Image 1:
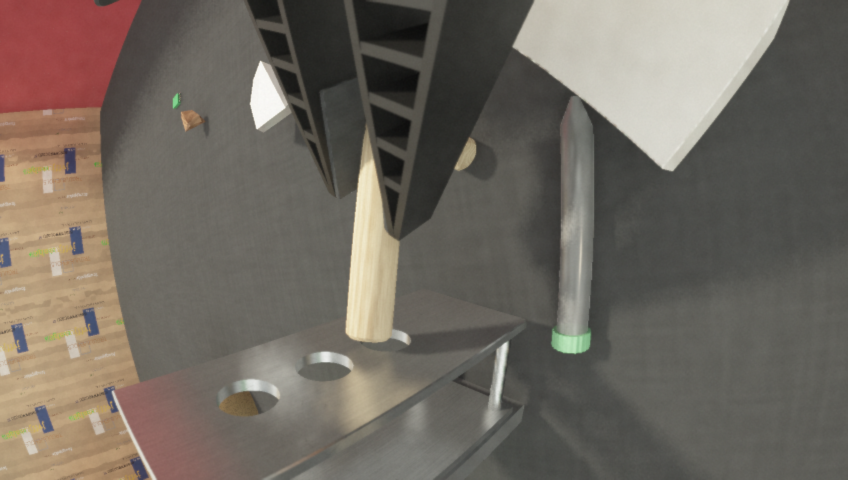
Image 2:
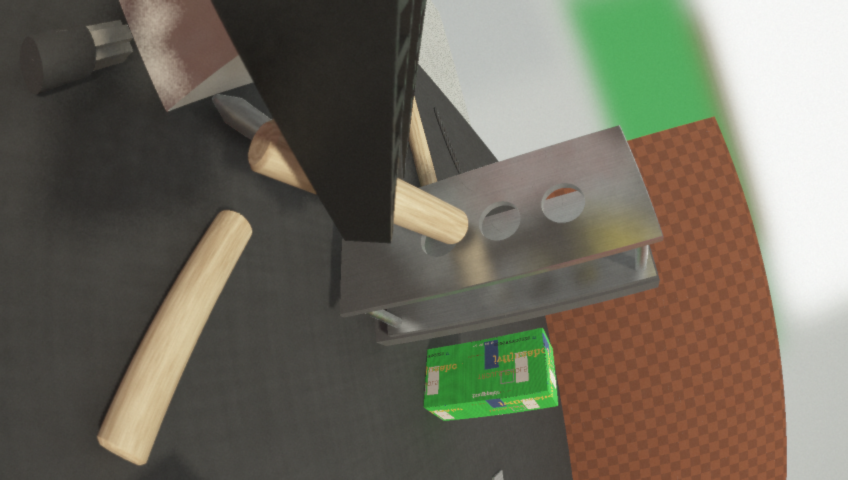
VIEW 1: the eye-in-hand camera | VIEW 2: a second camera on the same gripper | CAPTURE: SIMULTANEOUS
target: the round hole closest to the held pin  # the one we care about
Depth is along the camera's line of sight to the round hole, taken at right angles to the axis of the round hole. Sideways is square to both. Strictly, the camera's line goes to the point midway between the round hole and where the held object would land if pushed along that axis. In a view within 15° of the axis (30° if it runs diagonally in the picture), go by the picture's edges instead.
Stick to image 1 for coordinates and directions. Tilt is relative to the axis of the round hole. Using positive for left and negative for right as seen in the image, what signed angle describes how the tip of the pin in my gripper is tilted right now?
4°
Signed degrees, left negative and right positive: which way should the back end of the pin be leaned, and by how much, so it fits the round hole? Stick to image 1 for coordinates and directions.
-4°
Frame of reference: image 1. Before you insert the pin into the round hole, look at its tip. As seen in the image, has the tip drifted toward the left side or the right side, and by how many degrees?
The left side, 4 degrees
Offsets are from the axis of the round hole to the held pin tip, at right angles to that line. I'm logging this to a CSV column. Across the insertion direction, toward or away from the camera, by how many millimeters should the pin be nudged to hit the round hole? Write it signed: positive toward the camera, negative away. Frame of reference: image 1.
-5.7
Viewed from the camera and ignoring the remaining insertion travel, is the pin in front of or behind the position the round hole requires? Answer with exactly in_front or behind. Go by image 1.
in_front
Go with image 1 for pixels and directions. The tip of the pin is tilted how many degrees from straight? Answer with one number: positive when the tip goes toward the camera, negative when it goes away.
+14°
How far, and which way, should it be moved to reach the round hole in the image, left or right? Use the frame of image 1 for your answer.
4.9 mm right
